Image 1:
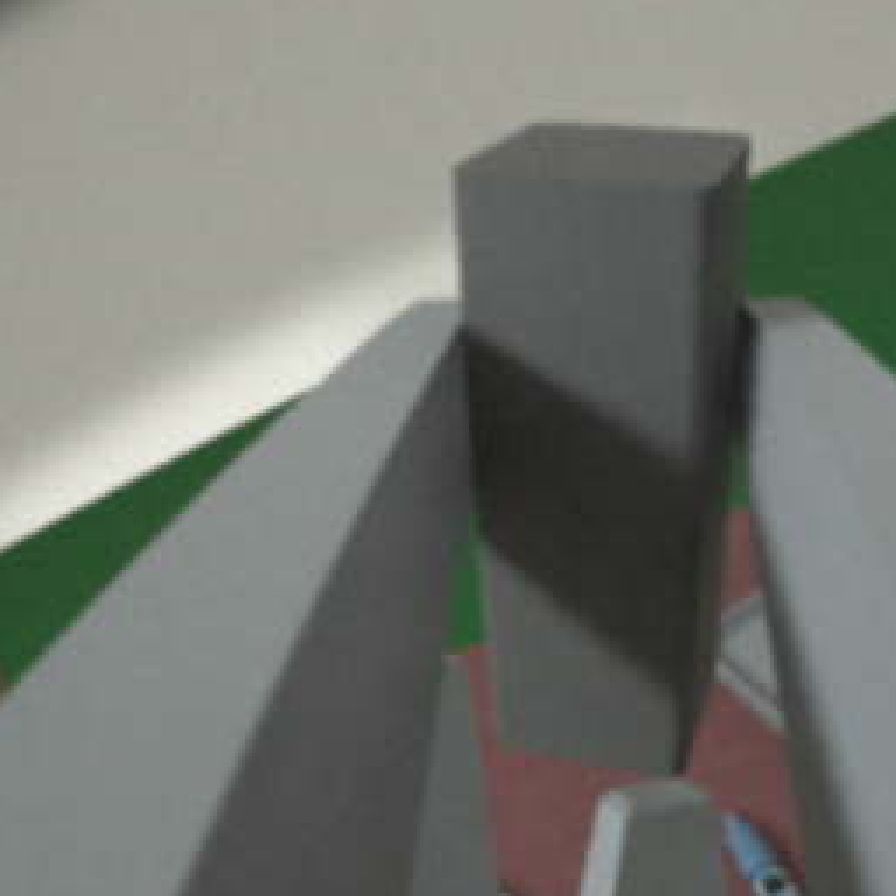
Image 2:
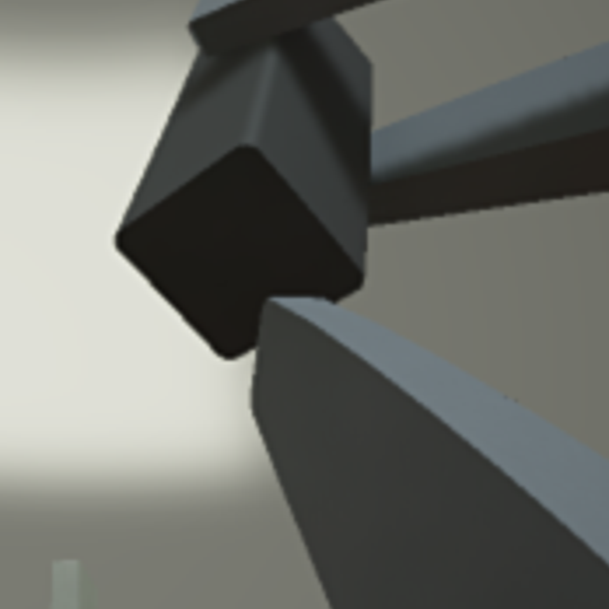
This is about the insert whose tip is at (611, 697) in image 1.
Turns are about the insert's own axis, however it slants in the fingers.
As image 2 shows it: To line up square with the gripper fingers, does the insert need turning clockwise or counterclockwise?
clockwise
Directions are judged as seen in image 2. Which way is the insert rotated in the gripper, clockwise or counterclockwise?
counterclockwise
